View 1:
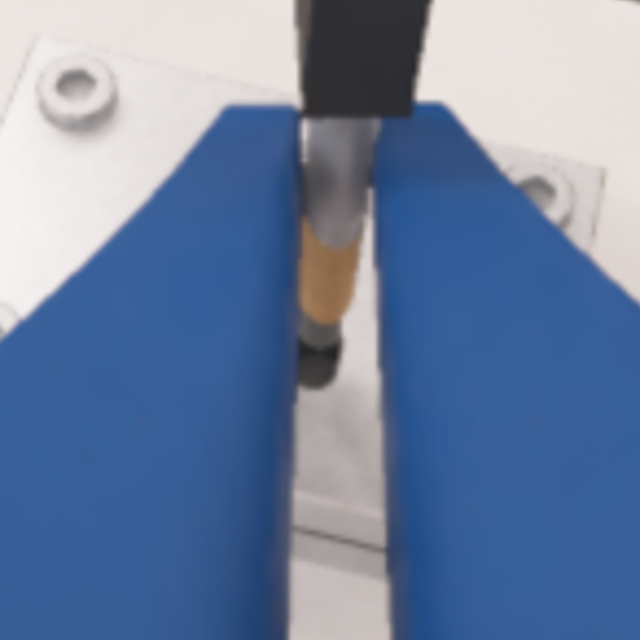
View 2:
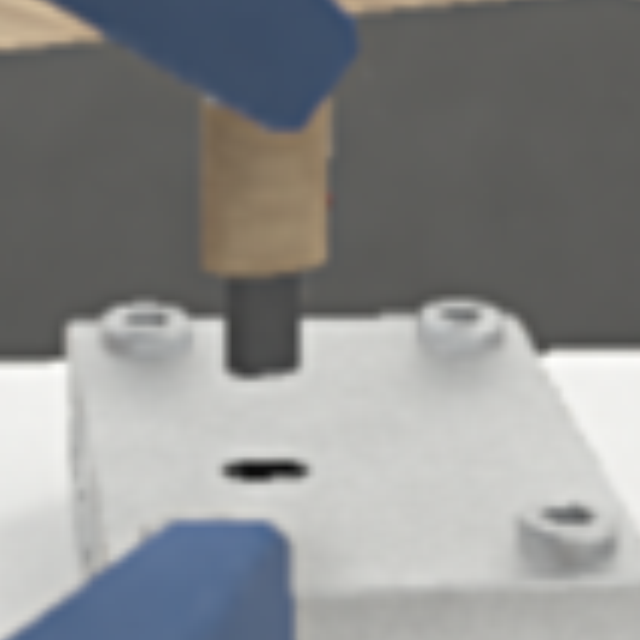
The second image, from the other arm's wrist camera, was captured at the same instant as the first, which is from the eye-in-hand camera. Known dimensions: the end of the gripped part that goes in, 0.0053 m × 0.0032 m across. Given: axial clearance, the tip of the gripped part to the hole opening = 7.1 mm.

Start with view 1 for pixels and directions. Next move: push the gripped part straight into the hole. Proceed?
No. Roll the gripped part 17° clockwise, as seen from its top. Then guide it straight in.

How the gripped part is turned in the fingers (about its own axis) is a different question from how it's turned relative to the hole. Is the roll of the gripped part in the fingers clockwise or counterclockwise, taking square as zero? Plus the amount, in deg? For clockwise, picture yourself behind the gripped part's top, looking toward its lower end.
counterclockwise, 4°

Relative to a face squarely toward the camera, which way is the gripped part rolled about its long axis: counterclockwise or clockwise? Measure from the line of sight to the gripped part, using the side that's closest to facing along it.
counterclockwise
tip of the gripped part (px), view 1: (318, 316)
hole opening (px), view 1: (316, 355)
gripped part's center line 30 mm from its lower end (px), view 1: (345, 95)
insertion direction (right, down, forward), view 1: [-0.08, 0.54, 0.84]
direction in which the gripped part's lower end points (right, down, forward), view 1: [-0.08, 0.54, 0.84]
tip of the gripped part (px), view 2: (262, 369)
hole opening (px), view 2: (265, 470)
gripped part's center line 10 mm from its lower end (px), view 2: (264, 223)
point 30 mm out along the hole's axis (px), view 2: (271, 25)
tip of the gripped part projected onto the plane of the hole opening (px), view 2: (261, 469)
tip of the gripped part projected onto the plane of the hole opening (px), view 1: (313, 357)
